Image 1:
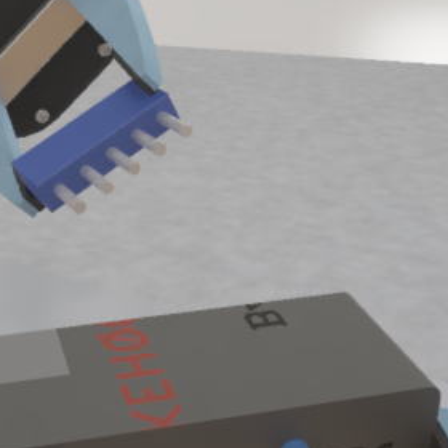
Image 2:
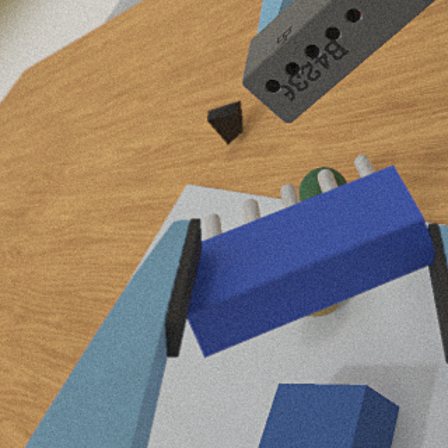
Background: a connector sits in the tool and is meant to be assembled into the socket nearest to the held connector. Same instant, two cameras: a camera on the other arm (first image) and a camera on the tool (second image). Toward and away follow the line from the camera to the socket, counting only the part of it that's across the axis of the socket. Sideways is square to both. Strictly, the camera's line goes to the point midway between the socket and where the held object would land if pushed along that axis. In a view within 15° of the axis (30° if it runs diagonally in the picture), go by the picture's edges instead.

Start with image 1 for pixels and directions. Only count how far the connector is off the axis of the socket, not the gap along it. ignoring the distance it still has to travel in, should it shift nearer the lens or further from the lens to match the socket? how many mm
further from the lens, 2.7 mm
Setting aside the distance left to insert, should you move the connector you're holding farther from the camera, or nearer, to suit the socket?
Farther
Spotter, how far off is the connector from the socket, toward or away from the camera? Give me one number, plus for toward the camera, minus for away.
+2.7 mm
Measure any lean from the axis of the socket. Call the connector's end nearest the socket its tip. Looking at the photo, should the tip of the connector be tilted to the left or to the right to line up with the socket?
To the left.
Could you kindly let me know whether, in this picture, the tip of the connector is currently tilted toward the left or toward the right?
The tip is tilted toward the right.
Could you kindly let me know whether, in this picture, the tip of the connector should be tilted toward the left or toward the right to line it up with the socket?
The tip should be tilted toward the left.
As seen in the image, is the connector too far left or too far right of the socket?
Too far right
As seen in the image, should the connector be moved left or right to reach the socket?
Left
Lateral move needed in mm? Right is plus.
-3.5 mm
